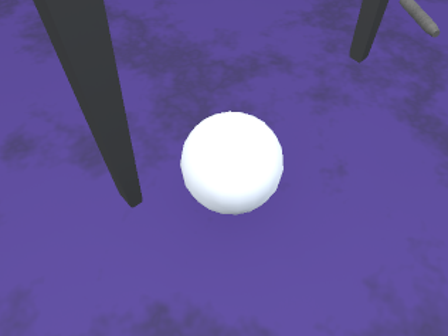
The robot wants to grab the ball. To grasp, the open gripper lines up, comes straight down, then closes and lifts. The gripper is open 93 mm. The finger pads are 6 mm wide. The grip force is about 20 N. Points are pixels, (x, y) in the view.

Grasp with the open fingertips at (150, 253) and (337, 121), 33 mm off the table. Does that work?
No.
